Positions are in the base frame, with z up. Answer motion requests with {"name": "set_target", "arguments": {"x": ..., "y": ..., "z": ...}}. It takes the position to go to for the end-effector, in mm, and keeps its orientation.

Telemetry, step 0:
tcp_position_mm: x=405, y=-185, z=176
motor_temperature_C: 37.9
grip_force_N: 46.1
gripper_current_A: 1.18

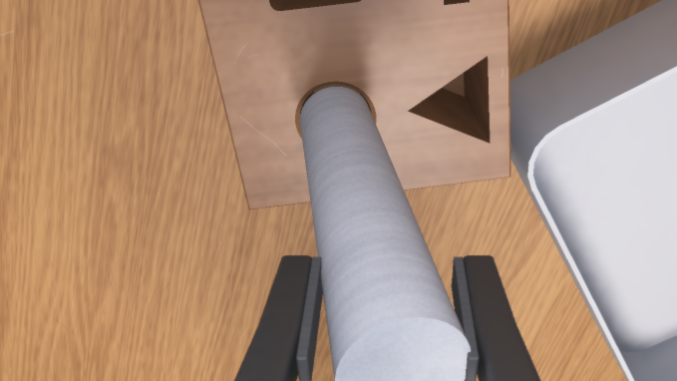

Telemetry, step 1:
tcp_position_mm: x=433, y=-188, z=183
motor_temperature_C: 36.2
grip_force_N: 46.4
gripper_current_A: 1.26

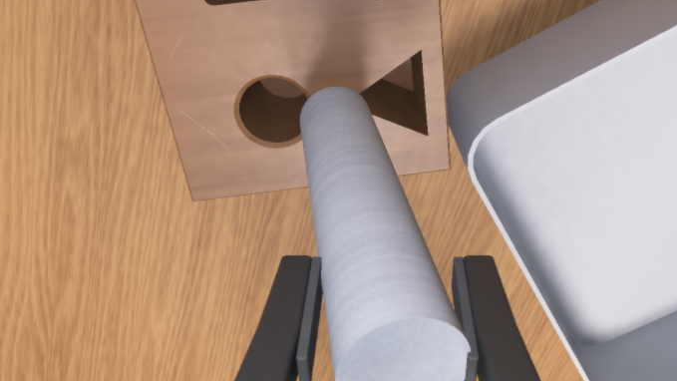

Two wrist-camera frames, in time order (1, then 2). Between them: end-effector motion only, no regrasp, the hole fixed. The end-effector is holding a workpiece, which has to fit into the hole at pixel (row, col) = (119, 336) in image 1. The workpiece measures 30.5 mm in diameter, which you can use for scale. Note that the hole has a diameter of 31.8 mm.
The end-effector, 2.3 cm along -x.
{"name": "set_target", "arguments": {"x": 410, "y": -188, "z": 183}}

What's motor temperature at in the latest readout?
36.2 C

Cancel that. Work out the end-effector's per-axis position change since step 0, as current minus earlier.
x=28, y=-3, z=7
